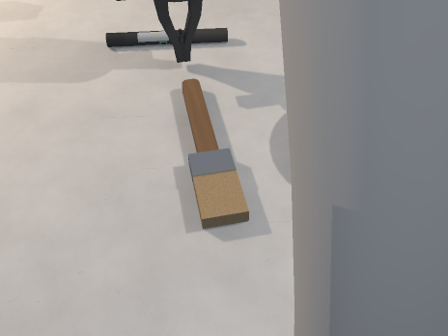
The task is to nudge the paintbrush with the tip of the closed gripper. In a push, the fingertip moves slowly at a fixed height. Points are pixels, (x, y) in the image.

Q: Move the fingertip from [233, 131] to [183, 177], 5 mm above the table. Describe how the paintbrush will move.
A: It slides along with almost no turn.
